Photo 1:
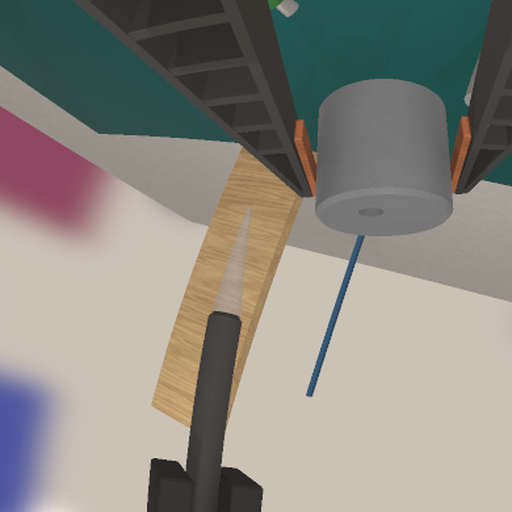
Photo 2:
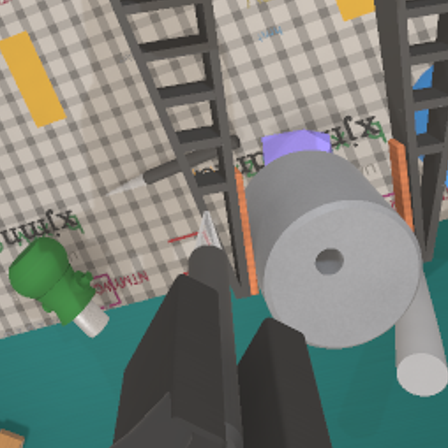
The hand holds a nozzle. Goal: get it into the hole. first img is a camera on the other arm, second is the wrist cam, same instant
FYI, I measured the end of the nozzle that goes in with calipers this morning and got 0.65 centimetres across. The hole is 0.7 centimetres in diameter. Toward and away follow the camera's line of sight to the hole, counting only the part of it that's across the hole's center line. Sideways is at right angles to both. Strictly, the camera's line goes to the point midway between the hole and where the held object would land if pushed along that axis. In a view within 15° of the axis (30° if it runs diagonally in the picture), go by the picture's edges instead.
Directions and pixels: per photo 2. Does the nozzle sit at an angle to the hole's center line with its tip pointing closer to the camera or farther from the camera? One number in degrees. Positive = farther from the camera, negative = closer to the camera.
7.7
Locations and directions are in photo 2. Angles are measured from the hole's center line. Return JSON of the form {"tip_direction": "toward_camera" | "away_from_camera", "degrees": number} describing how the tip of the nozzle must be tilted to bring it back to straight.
{"tip_direction": "toward_camera", "degrees": 7.7}
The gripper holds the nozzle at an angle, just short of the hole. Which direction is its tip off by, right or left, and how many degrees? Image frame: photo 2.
Right, 6.0 degrees
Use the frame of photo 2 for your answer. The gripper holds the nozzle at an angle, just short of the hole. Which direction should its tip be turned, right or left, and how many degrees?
Left, 6.0 degrees
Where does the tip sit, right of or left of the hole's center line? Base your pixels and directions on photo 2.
Left
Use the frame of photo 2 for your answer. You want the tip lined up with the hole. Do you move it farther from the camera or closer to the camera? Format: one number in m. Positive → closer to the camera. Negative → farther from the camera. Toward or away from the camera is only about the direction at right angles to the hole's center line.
-0.0285
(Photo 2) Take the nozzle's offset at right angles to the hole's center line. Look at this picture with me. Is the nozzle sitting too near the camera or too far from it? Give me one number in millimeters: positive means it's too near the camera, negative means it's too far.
+28.5 mm
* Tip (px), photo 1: (249, 208)
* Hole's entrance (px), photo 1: (371, 212)
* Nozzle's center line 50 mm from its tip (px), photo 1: (208, 426)
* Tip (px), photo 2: (206, 213)
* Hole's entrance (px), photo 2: (329, 261)
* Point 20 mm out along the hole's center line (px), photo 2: (358, 307)
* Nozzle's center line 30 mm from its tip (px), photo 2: (208, 272)
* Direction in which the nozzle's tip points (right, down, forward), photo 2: [0.02, -0.15, 0.99]
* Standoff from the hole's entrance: 0.0051 m
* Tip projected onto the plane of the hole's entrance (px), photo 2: (202, 203)
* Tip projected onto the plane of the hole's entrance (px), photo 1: (250, 188)
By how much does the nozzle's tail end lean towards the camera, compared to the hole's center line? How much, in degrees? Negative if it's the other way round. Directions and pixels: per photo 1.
4.0
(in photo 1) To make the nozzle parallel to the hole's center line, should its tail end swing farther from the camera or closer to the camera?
Farther
